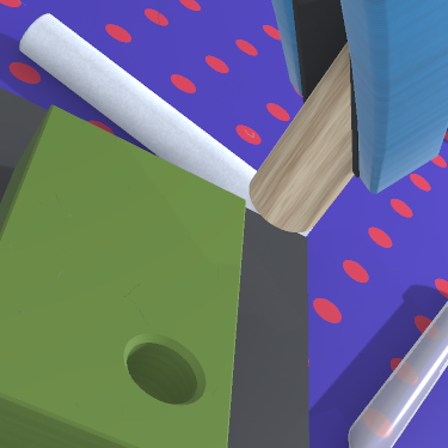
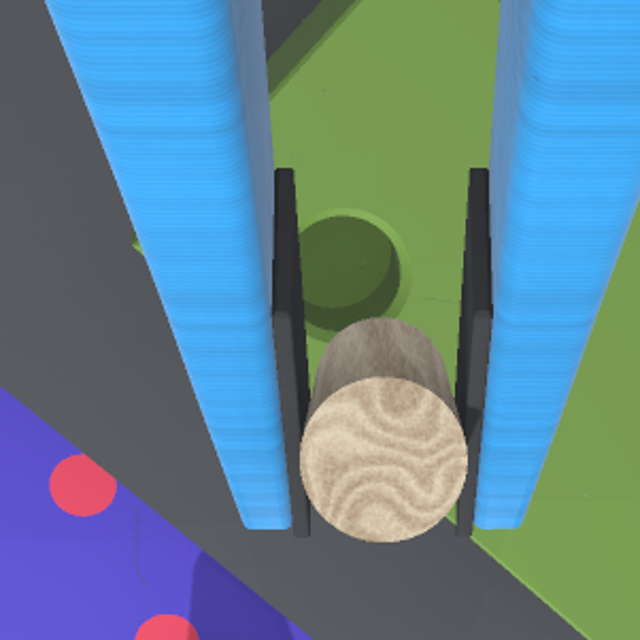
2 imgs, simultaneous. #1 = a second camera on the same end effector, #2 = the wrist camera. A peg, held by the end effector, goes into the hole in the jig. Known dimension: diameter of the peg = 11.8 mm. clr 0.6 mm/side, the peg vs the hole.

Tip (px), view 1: [284, 201]
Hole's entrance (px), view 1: [165, 368]
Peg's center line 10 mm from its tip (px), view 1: [315, 158]
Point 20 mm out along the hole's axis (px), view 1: [225, 285]
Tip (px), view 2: [381, 383]
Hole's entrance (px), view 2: [342, 276]
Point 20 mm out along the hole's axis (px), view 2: [360, 329]
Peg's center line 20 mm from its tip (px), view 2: [382, 417]
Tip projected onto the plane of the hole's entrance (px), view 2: [342, 272]
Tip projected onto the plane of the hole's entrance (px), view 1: [163, 369]
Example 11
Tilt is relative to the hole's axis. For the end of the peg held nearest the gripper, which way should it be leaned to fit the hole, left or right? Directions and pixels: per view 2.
right
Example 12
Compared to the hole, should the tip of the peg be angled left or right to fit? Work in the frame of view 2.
Left.
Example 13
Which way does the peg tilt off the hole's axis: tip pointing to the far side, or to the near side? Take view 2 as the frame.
Far side
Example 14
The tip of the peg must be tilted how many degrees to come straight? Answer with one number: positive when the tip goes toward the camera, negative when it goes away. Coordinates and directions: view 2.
+11°
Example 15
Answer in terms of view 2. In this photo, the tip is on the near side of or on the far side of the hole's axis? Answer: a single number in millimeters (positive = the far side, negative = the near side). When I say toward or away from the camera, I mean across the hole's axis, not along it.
-0.5
